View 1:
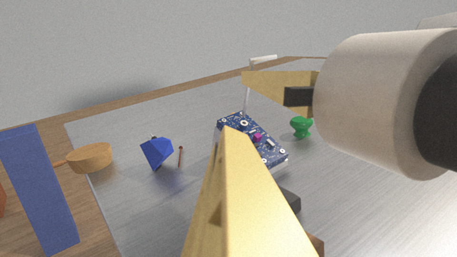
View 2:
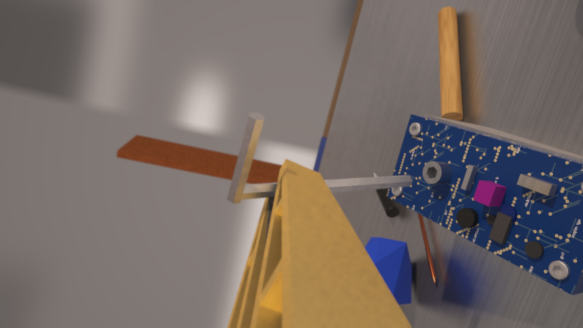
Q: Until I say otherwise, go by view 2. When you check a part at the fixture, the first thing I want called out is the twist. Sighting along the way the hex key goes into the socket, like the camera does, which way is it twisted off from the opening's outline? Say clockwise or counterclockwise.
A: clockwise
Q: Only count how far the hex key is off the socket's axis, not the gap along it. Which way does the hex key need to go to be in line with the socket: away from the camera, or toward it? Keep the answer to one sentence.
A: It needs to go toward the camera.
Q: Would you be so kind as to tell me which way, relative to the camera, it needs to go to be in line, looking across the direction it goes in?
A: Toward the camera
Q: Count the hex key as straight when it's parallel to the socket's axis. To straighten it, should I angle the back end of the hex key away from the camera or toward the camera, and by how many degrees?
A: Toward the camera, 2 degrees
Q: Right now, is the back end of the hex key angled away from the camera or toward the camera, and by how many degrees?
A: Away from the camera, 2 degrees
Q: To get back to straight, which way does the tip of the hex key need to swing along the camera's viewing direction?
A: Away from the camera
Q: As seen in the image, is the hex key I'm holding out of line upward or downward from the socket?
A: downward
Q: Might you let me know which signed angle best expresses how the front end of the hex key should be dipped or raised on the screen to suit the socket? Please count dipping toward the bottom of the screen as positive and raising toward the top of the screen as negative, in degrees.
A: +5°
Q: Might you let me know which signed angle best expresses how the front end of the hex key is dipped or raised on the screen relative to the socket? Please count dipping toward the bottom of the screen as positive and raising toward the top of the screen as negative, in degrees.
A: -5°
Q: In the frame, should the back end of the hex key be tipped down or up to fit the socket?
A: up
